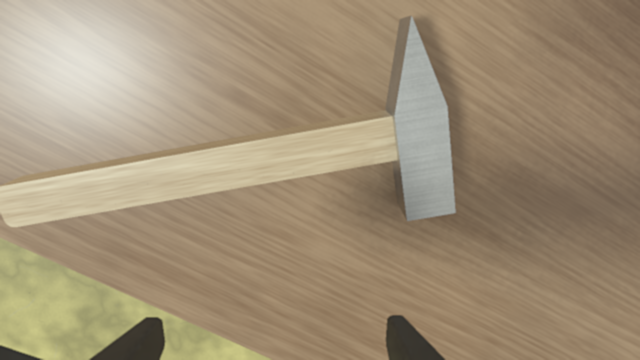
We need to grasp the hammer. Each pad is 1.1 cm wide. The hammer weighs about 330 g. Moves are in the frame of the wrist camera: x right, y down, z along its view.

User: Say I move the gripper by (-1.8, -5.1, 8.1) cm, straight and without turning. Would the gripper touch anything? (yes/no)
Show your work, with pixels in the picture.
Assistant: Path of the gripper's tip: (275, 330) to (257, 164)
Height above the table: 9.9 cm to 0.6 cm
After 8.7 cm, a finger hits the hammer at (334, 170).
Answer: yes

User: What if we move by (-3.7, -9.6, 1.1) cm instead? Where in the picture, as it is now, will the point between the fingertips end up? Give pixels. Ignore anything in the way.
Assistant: (163, 13)

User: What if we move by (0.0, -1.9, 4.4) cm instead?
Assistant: (287, 241)

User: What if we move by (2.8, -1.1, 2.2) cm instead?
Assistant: (365, 273)

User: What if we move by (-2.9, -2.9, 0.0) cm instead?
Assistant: (175, 228)

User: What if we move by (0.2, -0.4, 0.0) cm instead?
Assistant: (281, 316)

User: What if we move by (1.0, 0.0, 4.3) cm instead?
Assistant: (312, 289)
